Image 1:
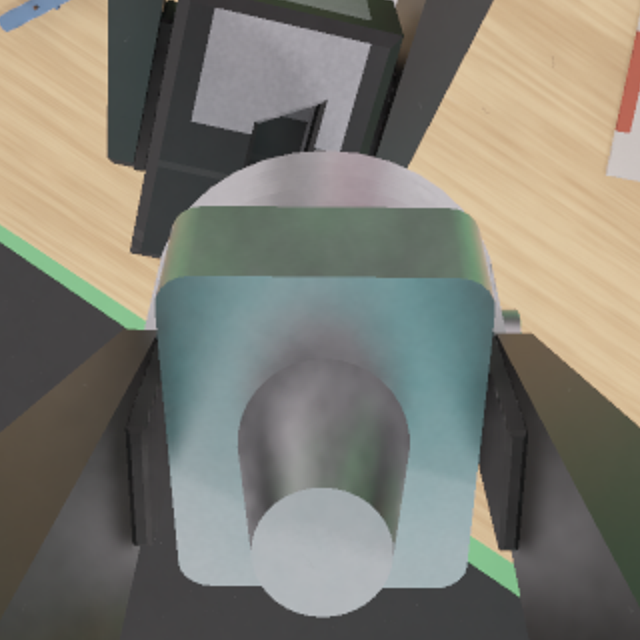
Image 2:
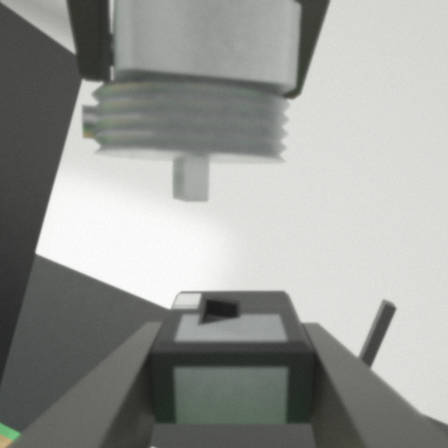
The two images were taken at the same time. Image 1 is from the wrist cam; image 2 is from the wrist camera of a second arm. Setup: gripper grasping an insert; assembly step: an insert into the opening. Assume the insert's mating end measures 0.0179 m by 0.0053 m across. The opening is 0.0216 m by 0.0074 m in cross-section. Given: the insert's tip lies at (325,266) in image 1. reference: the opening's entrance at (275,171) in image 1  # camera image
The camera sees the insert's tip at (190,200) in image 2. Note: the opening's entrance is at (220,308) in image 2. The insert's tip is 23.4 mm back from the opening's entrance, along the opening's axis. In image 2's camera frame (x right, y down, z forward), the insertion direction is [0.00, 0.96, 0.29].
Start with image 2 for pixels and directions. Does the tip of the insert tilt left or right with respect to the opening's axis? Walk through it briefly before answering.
Tip at (190,200)
30 mm back along its center line: (193,40)
If it were straight, that would be at (186,38)
The difference has a component of 6.6 px right
At about 5.27 px/mm, that's 6.6 / 5.27 = 1.3 mm
Its tail end leans asin(1.3 / 30) = 2° that way, so its tip points left
Answer: Left

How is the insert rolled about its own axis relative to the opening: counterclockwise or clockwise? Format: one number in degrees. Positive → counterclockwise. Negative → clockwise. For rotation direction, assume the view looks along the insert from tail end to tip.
14

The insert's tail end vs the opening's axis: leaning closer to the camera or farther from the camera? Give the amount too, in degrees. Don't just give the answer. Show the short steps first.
Tip at (190,200)
30 mm back along its center line: (193,40)
If it were straight, that would be at (186,38)
The difference has a component of 1.5 px farther from the camera
At about 1.3 px/mm, that's 1.5 / 1.3 = 1.2 mm
Its tail end leans asin(1.2 / 30) = 2° that way, so its tip points closer to the camera
Answer: 2° farther

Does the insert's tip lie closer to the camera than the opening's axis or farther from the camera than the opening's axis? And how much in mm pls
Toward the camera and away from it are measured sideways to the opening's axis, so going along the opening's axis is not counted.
0.0 mm

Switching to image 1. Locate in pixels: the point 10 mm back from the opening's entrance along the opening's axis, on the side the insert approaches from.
(275,206)

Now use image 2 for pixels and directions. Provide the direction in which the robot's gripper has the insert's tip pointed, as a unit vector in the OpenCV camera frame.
[-0.04, 0.97, 0.25]

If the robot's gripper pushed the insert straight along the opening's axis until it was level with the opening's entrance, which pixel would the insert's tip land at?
(193,309)

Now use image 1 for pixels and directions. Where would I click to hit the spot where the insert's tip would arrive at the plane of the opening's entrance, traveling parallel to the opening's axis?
(318,178)
